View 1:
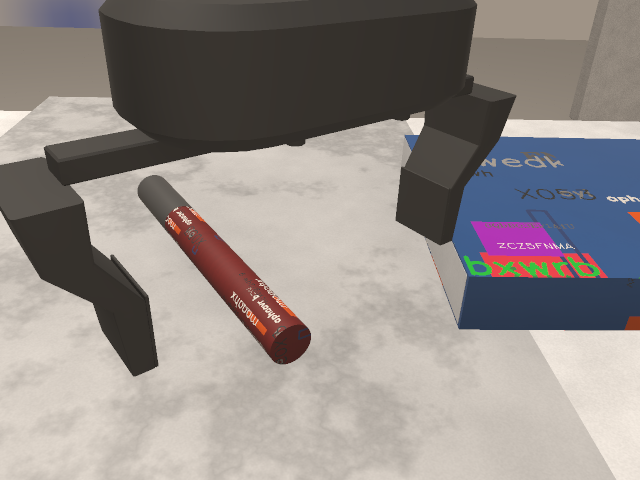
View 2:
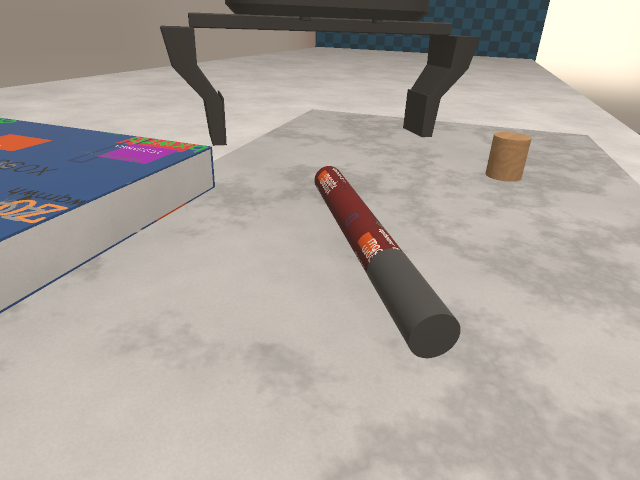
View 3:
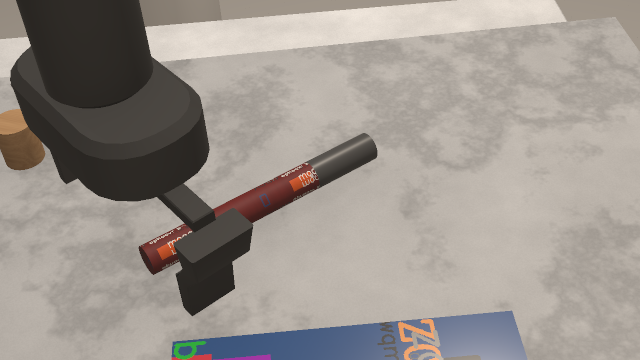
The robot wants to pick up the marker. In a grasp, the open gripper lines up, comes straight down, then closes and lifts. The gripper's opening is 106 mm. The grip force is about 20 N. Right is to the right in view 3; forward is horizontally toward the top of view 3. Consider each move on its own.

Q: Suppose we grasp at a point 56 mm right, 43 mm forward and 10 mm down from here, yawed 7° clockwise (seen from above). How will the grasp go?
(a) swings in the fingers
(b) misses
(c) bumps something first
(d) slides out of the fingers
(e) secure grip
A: b

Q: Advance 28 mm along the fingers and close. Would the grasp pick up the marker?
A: Yes.

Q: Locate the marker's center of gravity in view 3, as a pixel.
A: (265, 199)

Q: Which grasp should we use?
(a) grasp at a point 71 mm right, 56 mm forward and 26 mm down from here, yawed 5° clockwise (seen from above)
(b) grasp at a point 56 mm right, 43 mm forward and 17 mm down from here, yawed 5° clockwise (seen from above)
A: (a)

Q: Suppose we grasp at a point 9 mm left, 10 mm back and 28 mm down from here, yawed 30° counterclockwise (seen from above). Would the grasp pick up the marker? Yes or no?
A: No

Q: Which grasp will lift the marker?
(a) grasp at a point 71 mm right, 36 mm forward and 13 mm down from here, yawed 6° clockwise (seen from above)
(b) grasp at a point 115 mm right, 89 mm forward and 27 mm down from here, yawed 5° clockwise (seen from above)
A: (b)
